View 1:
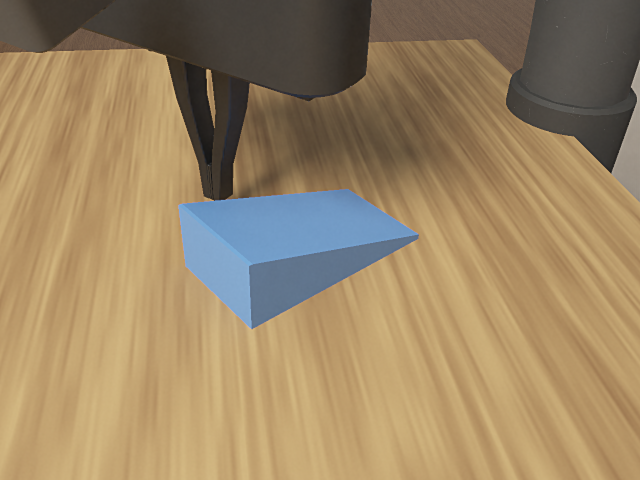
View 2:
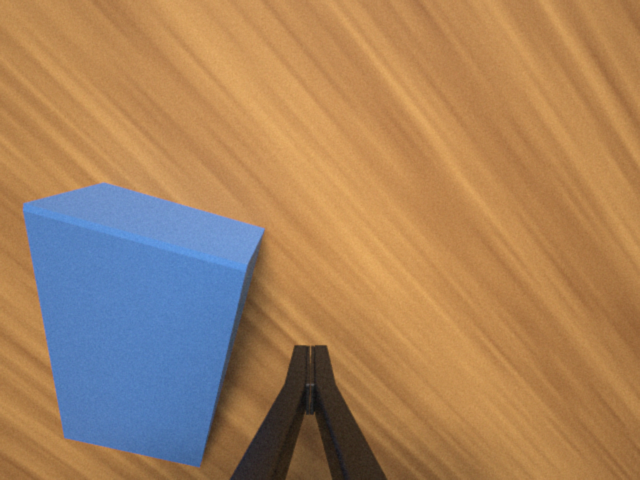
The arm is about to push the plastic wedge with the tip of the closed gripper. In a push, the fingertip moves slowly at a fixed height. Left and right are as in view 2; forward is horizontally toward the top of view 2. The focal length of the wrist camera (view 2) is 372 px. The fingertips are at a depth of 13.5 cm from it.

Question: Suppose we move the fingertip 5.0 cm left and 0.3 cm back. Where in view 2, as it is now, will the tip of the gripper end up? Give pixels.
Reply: [173, 368]

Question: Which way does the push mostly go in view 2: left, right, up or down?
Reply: left

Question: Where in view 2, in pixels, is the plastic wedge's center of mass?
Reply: [152, 320]

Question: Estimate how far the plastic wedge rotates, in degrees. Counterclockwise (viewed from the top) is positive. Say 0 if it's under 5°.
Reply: -25
